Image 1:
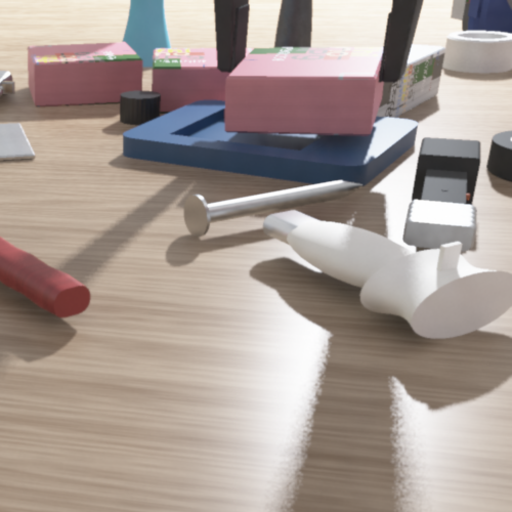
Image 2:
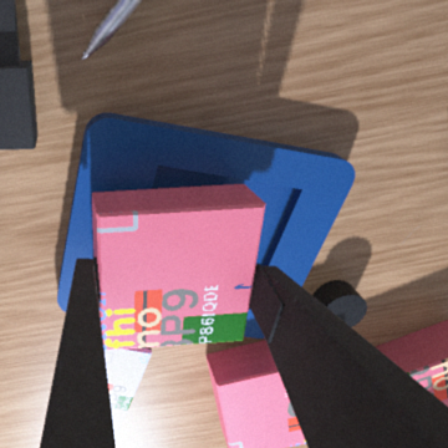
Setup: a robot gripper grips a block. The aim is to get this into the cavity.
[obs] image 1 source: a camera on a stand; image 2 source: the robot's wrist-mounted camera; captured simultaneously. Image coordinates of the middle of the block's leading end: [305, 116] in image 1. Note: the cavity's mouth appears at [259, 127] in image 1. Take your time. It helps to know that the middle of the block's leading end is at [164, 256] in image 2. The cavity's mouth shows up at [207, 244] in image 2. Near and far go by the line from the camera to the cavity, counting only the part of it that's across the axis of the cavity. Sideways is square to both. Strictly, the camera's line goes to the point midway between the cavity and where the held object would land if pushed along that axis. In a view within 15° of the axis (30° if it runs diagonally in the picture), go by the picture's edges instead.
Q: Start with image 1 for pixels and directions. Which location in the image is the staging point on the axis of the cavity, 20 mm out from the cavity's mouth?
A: [263, 72]
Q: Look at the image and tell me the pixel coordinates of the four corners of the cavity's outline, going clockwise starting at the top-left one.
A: [168, 134], [224, 108], [346, 120], [300, 150]
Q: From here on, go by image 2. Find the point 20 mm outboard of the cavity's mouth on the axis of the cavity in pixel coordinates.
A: [222, 273]
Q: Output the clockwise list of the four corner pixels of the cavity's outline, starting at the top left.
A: [158, 165], [302, 189], [249, 310], [124, 293]
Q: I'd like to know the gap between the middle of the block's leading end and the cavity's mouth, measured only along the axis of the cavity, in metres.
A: 0.0048 m
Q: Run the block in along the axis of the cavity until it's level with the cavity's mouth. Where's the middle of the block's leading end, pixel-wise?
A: [162, 249]
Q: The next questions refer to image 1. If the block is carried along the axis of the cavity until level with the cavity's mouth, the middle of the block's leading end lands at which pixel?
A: [304, 129]
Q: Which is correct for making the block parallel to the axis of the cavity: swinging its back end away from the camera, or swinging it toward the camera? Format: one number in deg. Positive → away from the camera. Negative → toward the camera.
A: 2
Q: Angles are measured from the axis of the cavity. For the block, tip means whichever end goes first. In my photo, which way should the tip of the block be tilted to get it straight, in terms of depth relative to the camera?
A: Toward the camera
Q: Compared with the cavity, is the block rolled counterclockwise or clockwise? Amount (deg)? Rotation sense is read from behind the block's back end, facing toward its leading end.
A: counterclockwise, 12°
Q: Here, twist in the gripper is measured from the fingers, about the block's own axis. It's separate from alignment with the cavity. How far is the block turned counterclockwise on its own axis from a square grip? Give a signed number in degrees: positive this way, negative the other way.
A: 5
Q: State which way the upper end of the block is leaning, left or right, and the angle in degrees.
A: Left, 3 degrees
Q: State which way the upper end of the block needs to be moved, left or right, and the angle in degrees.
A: Right, 3 degrees
